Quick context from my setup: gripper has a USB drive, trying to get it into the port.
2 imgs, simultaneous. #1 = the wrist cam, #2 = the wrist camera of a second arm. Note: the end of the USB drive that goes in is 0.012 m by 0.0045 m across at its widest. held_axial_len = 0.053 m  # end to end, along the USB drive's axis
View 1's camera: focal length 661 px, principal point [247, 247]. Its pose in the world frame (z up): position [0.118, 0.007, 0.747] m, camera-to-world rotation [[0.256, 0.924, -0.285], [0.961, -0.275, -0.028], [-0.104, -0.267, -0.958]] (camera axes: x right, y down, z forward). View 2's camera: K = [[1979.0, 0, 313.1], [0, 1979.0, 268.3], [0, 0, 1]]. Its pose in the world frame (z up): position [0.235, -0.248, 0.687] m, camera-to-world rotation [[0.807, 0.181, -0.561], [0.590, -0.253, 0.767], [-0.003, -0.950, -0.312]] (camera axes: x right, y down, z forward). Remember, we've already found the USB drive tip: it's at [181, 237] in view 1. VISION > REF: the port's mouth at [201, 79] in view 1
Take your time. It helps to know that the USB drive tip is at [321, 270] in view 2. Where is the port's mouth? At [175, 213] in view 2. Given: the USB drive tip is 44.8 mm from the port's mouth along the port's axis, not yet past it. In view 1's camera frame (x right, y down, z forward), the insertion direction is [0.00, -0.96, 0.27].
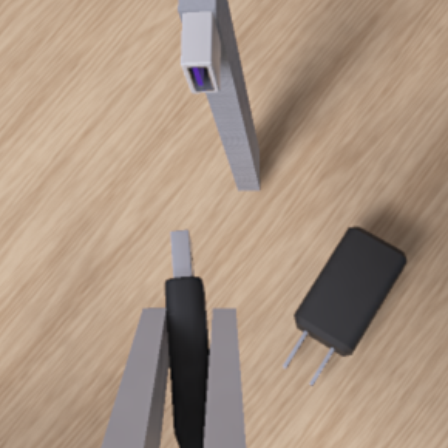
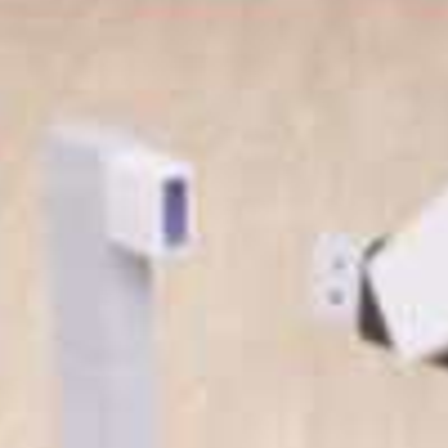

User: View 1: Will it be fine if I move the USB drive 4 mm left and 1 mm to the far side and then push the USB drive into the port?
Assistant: No. That move goes the wrong way. Swing the USB drive's rear end 6° left, pivoting on its tip. Turn it 6° counterclockwise, as seen from its rear end. Shift the USB drive 4 mm right and 1 mm to the far side. Then guide it straight in.
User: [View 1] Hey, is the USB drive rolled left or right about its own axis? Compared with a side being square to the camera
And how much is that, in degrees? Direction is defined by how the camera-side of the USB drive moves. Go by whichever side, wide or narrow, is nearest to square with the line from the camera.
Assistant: 4° left
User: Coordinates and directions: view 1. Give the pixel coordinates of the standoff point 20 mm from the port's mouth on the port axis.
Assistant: [199, 147]
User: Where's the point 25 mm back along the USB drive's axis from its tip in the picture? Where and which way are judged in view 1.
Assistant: [188, 336]
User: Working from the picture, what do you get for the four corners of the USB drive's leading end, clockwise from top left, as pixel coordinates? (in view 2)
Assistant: [314, 234], [335, 231], [329, 306], [308, 310]
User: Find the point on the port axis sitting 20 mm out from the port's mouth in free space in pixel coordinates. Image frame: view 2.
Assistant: [244, 240]
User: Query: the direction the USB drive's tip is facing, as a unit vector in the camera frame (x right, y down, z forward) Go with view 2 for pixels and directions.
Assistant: [-0.70, -0.22, 0.68]
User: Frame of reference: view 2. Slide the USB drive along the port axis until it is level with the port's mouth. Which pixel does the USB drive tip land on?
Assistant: [157, 207]
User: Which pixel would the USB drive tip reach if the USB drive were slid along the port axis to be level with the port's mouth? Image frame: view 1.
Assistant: [186, 76]
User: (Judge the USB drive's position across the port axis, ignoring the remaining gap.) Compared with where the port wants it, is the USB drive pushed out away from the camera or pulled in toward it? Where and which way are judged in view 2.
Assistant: Pulled in
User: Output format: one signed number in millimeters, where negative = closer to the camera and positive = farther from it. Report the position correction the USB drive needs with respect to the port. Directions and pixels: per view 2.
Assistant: 4
